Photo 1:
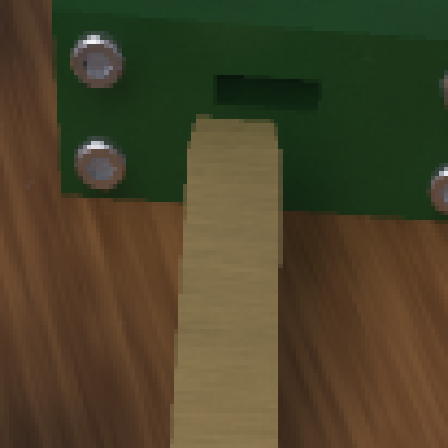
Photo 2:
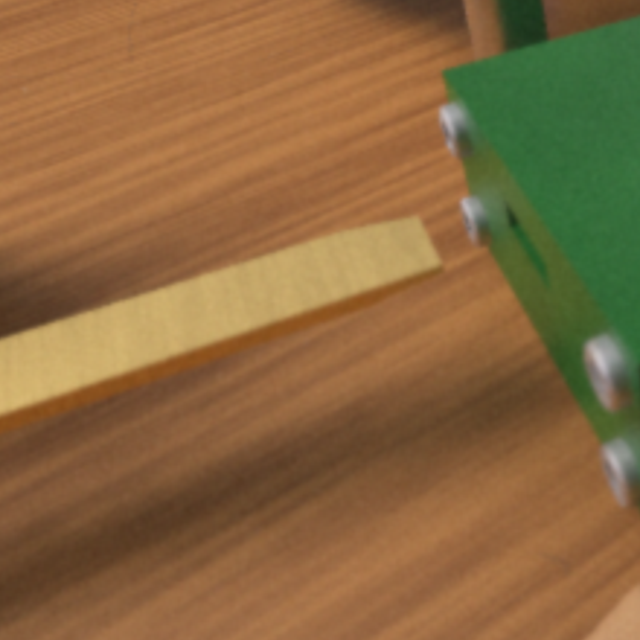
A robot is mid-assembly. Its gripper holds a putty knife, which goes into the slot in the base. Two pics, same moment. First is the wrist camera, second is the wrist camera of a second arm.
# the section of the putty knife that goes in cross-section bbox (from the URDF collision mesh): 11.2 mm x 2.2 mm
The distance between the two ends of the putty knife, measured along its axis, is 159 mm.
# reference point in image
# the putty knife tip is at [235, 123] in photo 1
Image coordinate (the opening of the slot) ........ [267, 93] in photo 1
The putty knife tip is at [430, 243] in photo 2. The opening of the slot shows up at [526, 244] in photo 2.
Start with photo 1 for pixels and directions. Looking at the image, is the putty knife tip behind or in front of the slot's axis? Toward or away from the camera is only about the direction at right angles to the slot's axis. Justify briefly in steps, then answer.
Photo 1: tip at [235, 123], slot at [267, 93]
Photo 2: tip at [430, 243], slot at [526, 244]
Let g be the gap along the axis, d the offset away from photo 1's camera, and s the offset to the right in photo 1
s ≈ -3.9 mm
In photo 1 it looks 3.5 mm out along the axis: 0.51 g + 0.86 d + 0.01 s = 3.5
In photo 2 it looks 9.6 mm out along the axis: 0.98 g + 0.11 d - 0.14 s = 9.6
Solving: g = 9.4 mm, d = -1.5 mm
=> in front
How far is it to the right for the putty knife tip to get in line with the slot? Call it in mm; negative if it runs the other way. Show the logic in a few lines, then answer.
Tip at [235, 123], slot at [267, 93]
Gap along the axis ≈ 9.4 mm
Pushed straight in, it lands at [236, 81]
Its miss has a component of 30.8 px to the left
Scale that way ≈ 7.88 px/mm
Offset = 30.8 / 7.88 = 3.9 mm
=> 3.9
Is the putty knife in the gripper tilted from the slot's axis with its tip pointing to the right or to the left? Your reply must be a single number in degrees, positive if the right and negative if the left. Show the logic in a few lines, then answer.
Tip at [235, 123]
50 mm back along its center line: [226, 387]
If it were straight, that would be at [226, 386]
The difference has a component of 0.1 px to the right
At about 9.23 px/mm, that's 0.1 / 9.23 = 0.0 mm
Its rear end leans asin(0.0 / 50) = 0° that way
=> 0
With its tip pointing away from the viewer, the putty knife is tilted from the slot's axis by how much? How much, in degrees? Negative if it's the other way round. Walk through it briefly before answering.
If it were straight, the putty knife would be seen about 31° from end-on
It's seen about 31° from end-on
Its rear end leans 31 - 31 = 0°
=> 0
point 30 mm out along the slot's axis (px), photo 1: [264, 235]
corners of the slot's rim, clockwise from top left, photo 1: [216, 73], [320, 81], [317, 112], [215, 104]
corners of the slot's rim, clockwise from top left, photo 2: [503, 198], [545, 263], [550, 293], [509, 227]
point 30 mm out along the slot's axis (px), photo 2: [241, 341]
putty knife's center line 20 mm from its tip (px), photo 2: [238, 306]
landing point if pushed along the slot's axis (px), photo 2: [512, 216]
